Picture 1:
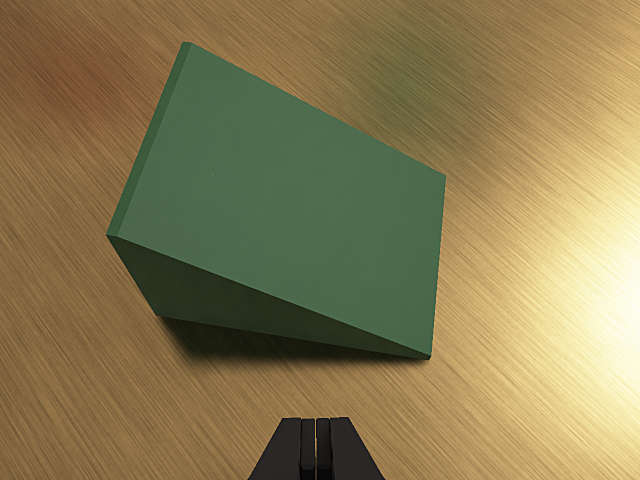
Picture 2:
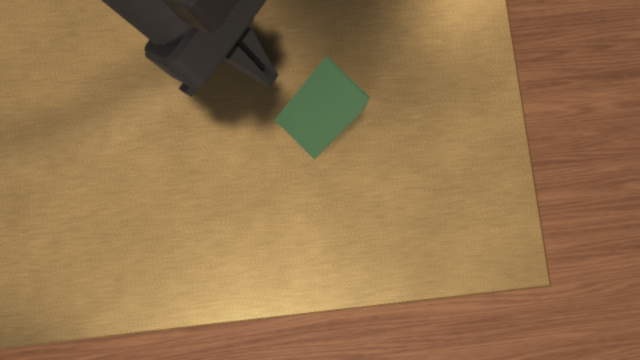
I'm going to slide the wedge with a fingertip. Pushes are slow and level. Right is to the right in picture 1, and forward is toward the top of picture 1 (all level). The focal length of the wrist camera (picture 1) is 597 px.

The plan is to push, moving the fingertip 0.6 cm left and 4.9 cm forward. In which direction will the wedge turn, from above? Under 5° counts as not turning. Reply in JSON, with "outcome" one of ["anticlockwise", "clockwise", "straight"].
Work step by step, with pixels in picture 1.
The push goes from (315, 461) to (289, 224).
In picture 1, it goes mostly up.
The center of mass is at (269, 211). Projected to the push's height, it's at (270, 217).
The push's line passes right of the center of mass.
Pushing up, right of the center of mass, turns it counterclockwise.
Answer: {"outcome": "anticlockwise"}

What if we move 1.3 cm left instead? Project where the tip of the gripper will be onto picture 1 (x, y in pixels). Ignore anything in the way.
(243, 461)

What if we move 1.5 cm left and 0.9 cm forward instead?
(236, 412)

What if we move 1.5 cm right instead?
(397, 461)

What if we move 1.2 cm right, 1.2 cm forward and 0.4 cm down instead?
(379, 398)
